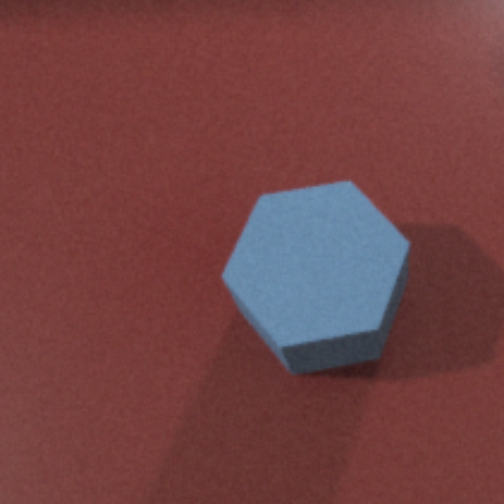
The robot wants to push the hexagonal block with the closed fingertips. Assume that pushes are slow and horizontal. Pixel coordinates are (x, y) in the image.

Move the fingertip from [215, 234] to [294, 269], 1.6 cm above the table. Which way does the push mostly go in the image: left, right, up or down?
right

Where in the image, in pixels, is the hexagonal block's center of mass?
[321, 278]

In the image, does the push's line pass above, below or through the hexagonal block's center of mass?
Through it

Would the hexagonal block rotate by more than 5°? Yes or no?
No
